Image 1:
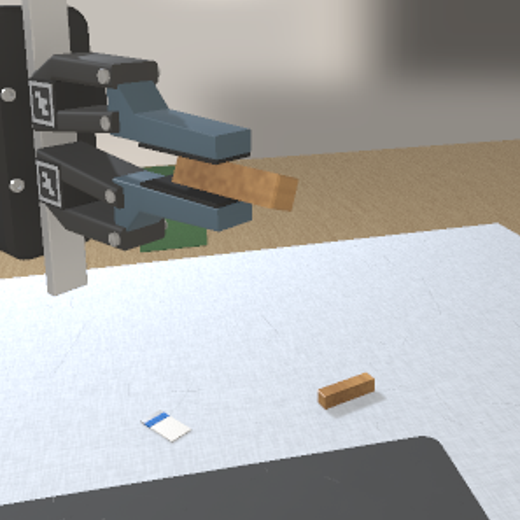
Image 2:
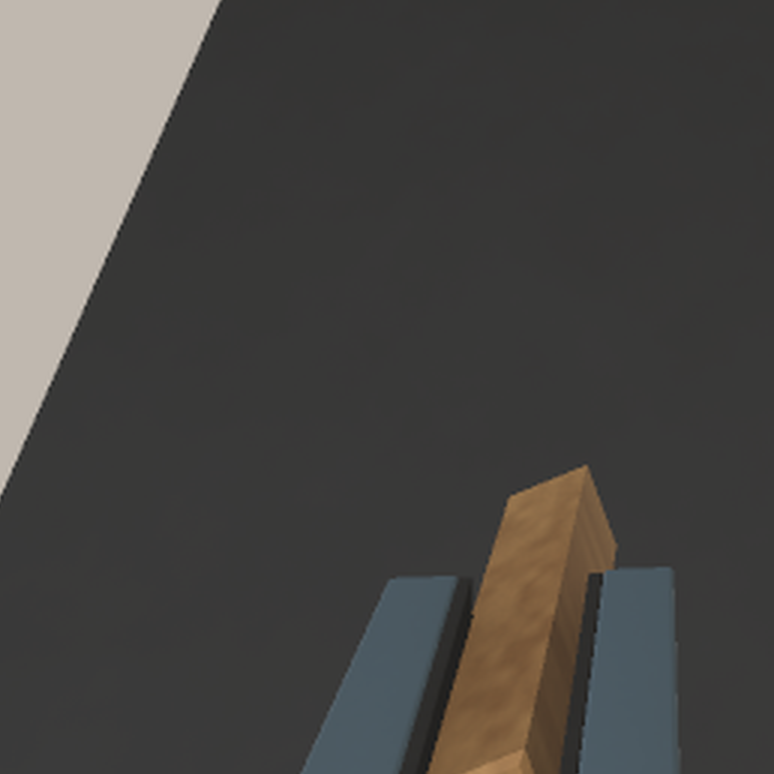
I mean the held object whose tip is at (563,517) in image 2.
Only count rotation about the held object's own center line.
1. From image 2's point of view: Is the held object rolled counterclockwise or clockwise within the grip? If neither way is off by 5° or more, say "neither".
Counterclockwise
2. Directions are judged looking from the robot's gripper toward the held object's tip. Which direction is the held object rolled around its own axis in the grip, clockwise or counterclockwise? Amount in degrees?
Counterclockwise, 19.9°
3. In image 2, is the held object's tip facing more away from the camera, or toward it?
Away
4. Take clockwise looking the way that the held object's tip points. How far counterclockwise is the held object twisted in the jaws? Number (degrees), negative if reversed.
19.9
